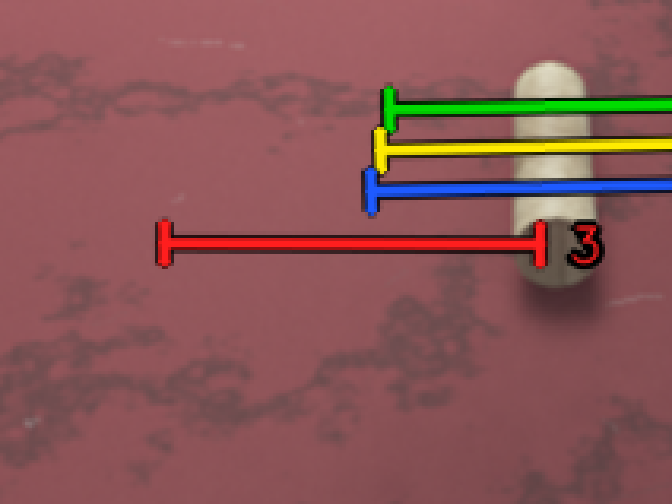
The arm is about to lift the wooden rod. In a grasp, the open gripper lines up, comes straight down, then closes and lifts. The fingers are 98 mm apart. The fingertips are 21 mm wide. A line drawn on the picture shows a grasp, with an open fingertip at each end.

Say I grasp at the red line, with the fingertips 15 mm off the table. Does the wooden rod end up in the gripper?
No.
